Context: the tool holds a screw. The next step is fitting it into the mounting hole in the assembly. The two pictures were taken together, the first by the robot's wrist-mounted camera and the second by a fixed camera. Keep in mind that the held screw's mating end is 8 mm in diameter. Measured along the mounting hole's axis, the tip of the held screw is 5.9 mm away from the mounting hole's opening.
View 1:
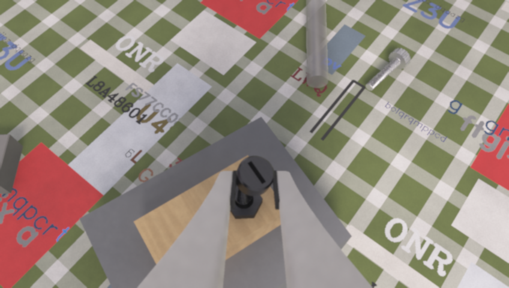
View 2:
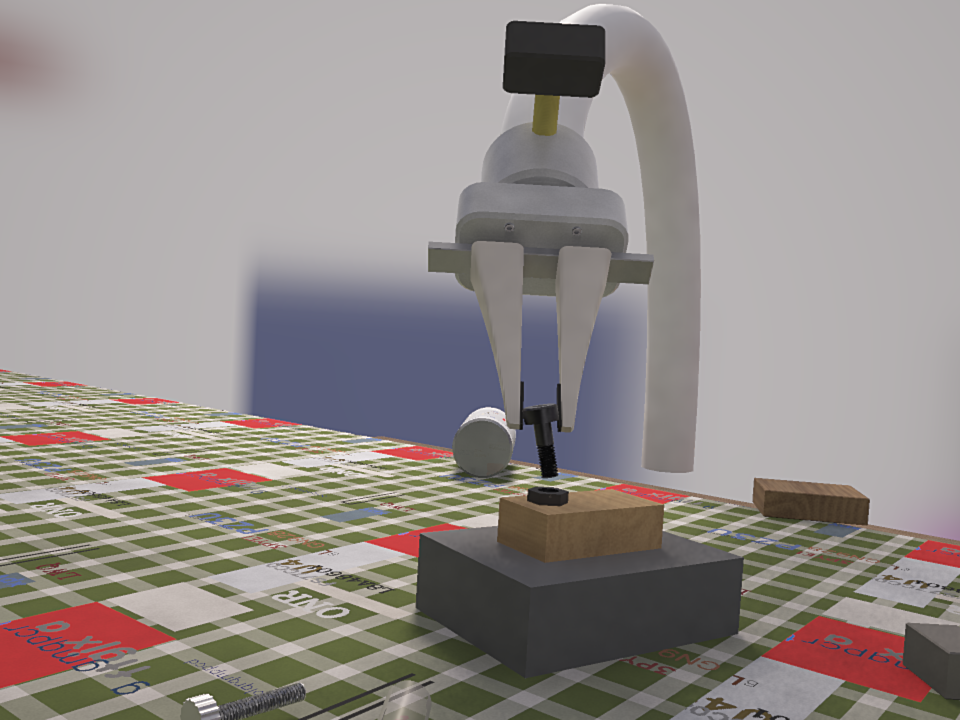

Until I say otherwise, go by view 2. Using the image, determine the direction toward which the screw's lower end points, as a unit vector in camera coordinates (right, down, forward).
[0.15, 0.99, 0.03]
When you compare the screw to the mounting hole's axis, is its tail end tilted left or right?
Left
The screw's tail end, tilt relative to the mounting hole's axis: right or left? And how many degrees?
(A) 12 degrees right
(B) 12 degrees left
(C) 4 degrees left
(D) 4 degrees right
B
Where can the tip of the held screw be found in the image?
[549, 476]
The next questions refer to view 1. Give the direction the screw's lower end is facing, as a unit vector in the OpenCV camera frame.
[-0.20, 0.42, 0.88]
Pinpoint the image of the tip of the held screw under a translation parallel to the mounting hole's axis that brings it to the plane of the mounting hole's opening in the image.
[243, 200]
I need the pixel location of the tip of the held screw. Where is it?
[242, 196]
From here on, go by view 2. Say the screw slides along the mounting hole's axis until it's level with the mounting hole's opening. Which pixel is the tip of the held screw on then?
[549, 490]
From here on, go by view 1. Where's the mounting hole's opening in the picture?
[243, 199]
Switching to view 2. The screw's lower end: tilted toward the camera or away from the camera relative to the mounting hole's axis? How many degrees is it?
0 degrees
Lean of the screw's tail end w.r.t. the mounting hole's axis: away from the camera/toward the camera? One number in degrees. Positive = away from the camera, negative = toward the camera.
0
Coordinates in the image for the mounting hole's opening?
[548, 490]
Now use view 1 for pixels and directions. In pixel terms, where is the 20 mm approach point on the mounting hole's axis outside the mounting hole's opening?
[242, 184]
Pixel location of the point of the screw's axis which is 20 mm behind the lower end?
[251, 181]
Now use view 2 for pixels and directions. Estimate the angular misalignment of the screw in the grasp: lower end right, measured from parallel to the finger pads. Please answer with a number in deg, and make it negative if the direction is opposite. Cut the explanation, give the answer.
12
